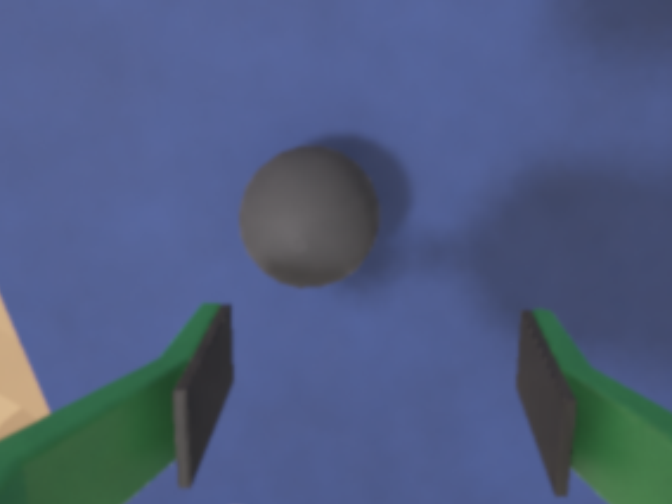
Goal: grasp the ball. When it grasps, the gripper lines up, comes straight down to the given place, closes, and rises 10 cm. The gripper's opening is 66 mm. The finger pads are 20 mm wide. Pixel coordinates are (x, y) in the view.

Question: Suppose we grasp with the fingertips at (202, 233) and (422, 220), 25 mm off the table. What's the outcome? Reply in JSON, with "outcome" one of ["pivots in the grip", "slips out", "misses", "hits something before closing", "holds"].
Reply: {"outcome": "holds"}
